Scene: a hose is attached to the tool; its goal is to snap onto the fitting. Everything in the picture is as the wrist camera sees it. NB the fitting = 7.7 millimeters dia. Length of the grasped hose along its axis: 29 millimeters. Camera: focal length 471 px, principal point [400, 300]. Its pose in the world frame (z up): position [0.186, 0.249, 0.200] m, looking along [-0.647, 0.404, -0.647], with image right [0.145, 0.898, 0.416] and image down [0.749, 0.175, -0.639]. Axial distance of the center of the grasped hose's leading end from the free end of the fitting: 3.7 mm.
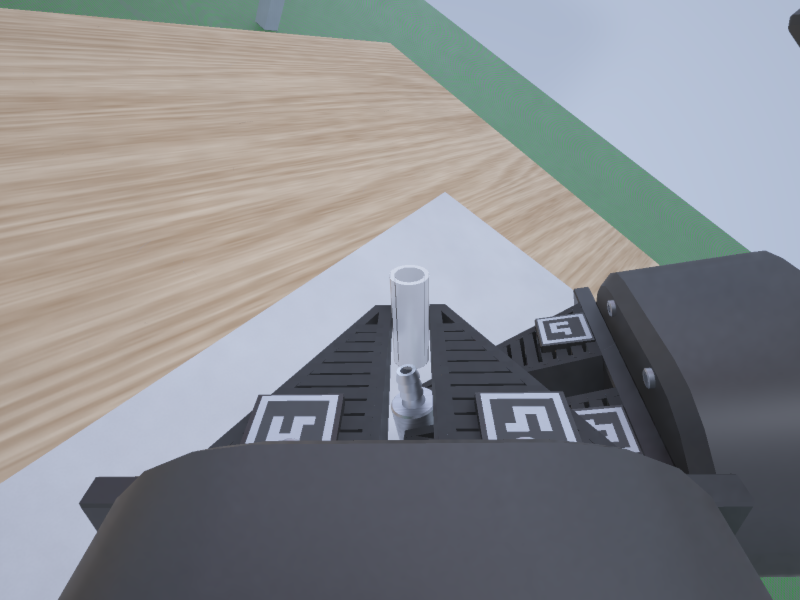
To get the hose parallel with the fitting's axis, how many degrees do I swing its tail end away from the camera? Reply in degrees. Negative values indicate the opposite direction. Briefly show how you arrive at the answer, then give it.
Leading end at [411, 358]
20 mm back along its center line: [410, 303]
If it were straight, that would be at [398, 301]
The difference has a component of 3.7 px closer to the camera
At about 1.66 px/mm, that's 3.7 / 1.66 = 2.2 mm
Its tail end leans asin(2.2 / 20) = 6° that way, so its leading end points farther from the camera
Final answer: 6
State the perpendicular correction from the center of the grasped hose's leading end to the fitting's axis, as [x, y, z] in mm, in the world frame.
[0.1, -1.9, -1.3]
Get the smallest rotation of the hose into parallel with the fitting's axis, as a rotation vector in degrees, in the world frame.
[8, -7, 0]
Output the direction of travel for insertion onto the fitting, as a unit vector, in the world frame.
[0.38, 0.51, -0.77]
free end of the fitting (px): [406, 370]
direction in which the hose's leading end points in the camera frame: [0.03, 0.84, 0.55]
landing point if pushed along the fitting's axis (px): [413, 368]
